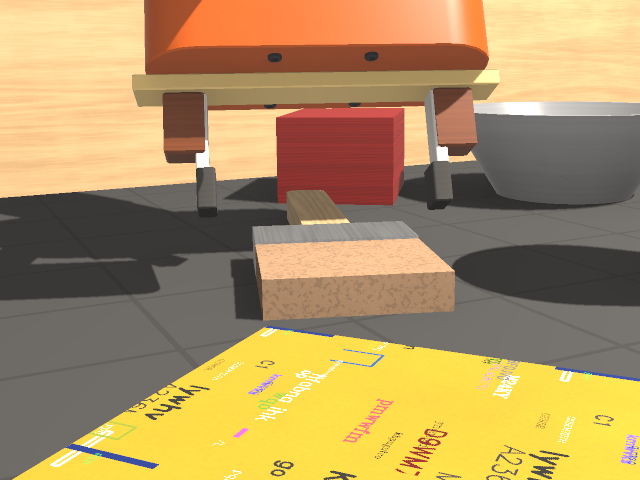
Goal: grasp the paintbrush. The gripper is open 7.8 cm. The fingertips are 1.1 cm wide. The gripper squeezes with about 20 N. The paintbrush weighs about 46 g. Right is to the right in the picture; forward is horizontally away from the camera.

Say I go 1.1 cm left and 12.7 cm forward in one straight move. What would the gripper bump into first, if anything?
The plastic block
